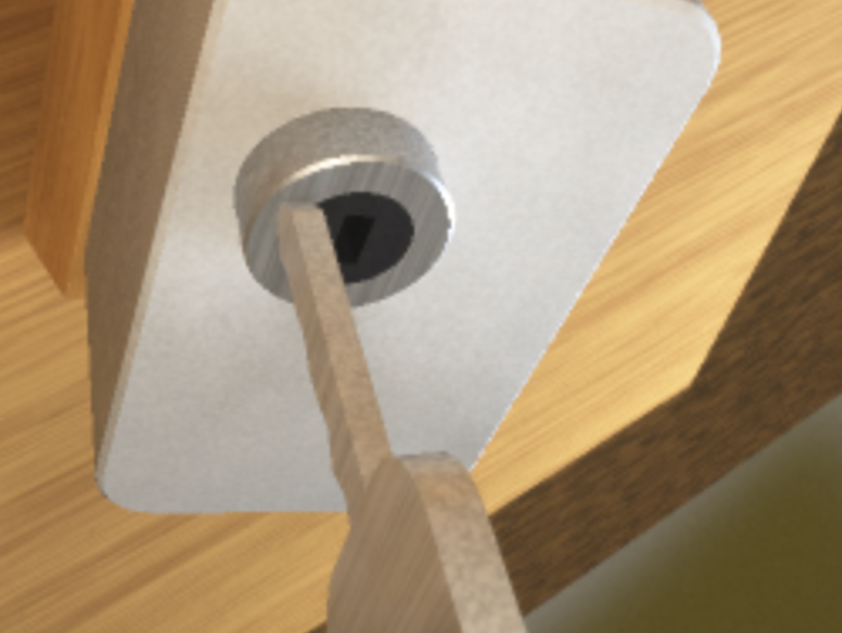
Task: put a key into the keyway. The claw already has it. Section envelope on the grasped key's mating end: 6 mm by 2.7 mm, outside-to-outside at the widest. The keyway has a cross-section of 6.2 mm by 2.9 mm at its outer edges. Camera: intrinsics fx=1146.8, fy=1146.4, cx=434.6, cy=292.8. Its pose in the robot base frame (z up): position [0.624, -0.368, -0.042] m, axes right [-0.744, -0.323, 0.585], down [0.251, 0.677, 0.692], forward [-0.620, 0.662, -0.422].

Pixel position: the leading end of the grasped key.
(294, 210)
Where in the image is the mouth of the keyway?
(351, 239)
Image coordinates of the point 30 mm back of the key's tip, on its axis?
(375, 514)
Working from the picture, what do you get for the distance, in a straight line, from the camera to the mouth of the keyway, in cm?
10.7 cm
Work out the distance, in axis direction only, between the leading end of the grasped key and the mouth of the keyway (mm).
2.6 mm
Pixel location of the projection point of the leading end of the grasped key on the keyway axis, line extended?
(356, 259)
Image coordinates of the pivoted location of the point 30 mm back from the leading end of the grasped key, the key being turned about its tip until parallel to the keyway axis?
(360, 504)
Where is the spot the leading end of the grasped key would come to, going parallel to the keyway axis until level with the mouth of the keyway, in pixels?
(289, 190)
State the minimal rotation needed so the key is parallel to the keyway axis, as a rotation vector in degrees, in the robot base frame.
[2, 3, -1]
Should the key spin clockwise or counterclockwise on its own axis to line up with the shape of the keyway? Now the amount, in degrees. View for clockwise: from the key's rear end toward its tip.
Clockwise, 6°
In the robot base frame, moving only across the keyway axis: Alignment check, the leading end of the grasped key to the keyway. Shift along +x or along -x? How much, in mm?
-x, 6.6 mm
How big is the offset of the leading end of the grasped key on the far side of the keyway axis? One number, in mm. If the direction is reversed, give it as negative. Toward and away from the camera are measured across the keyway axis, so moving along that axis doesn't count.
-7.9
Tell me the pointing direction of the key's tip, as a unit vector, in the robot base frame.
[-0.36, -0.04, -0.93]
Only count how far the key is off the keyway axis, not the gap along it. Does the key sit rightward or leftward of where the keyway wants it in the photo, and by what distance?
Leftward, 4.3 mm
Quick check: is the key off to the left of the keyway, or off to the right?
It's off to the left.
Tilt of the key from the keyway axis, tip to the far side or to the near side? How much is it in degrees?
Near side, 4°
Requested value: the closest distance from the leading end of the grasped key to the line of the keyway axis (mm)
9.0 mm
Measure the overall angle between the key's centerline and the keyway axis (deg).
4°
